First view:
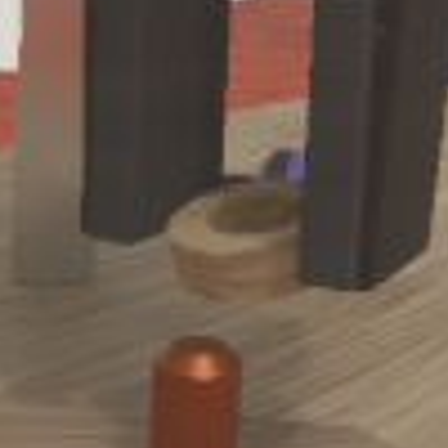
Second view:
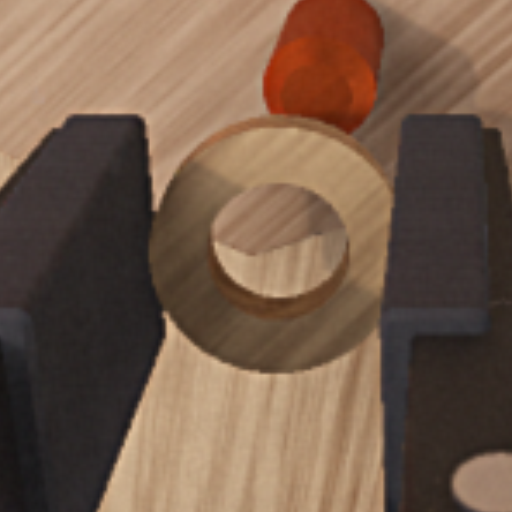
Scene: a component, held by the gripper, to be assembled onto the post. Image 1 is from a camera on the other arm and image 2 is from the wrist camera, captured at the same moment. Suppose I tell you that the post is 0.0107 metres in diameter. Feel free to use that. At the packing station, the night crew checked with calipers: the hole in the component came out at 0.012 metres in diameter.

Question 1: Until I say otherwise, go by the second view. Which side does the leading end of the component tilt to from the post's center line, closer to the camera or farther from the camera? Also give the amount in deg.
farther, 14°
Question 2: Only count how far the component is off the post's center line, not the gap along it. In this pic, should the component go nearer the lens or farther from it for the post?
Nearer
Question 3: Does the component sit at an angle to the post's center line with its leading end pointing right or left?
left
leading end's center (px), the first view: [262, 262]
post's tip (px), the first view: [199, 345]
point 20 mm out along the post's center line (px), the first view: [209, 189]
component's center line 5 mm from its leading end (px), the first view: [256, 227]
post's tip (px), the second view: [316, 97]
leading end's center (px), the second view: [280, 232]
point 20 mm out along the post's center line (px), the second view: [291, 189]
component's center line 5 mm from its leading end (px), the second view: [279, 247]
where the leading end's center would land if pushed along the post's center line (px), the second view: [292, 190]
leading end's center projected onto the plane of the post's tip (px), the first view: [257, 327]
